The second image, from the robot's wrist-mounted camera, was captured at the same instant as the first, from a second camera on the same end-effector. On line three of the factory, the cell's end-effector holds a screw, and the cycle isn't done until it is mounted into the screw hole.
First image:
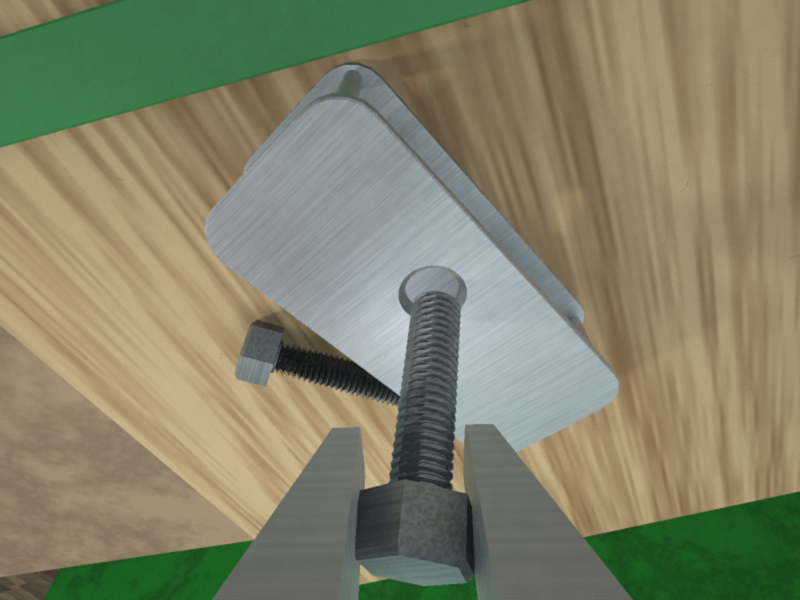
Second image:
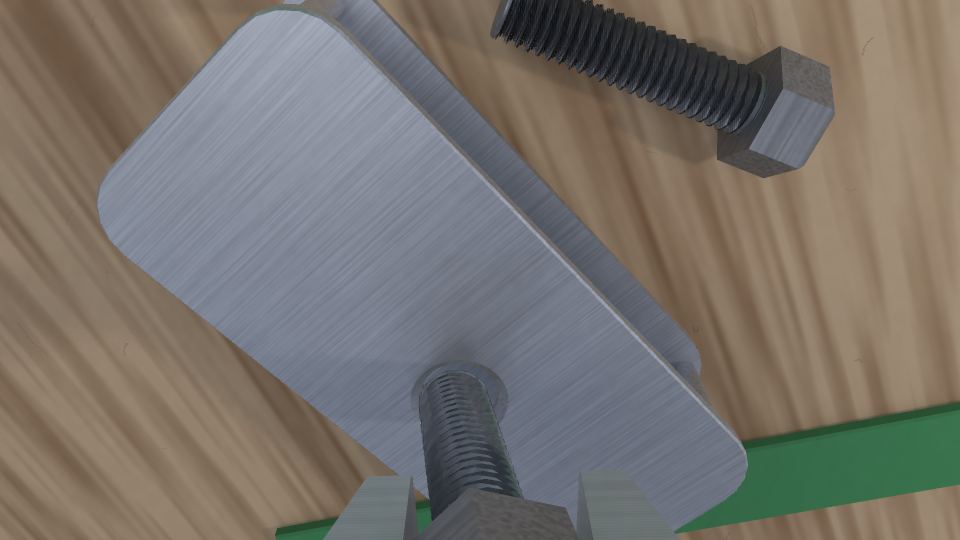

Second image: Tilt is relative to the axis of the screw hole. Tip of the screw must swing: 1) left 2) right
2
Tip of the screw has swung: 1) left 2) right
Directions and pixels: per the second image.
1
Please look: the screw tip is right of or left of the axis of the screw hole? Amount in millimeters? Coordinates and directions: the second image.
1 mm left
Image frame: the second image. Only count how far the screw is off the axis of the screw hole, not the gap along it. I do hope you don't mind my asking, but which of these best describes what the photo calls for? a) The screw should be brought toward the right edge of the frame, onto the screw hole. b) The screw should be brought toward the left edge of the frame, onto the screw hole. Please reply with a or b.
a
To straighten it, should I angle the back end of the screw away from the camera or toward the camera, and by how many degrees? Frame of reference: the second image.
Away from the camera, 13 degrees
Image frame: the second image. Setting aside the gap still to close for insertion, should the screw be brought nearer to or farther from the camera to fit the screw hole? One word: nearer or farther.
farther
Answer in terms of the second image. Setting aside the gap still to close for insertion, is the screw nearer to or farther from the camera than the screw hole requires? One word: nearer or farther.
nearer
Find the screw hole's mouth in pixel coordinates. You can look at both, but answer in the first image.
[432, 294]
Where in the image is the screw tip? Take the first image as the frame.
[436, 306]
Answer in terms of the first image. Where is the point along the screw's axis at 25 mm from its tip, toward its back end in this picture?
[428, 397]
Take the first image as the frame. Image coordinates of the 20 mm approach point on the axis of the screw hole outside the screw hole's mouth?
[438, 349]
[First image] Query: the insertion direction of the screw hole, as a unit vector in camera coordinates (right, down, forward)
[0.00, -0.58, 0.81]
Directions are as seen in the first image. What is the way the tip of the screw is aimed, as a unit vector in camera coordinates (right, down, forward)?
[0.12, -0.74, 0.66]
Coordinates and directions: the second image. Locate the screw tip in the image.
[453, 401]
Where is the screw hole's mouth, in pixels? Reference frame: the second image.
[459, 401]
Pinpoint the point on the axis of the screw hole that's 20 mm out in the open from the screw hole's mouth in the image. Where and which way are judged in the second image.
[456, 482]
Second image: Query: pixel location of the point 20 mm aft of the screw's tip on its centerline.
[466, 458]
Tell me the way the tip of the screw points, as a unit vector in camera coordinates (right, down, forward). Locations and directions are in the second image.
[-0.12, -0.24, 0.96]
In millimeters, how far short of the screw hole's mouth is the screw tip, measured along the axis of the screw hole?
2 mm
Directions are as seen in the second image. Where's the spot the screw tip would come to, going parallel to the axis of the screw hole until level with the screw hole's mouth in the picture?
[454, 392]
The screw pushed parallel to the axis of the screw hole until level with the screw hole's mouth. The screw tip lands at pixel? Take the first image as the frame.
[435, 300]
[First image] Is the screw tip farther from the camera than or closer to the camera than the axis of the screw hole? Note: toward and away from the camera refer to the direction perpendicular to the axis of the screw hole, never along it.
farther
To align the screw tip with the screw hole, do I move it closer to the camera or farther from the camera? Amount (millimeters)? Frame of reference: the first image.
2 mm closer
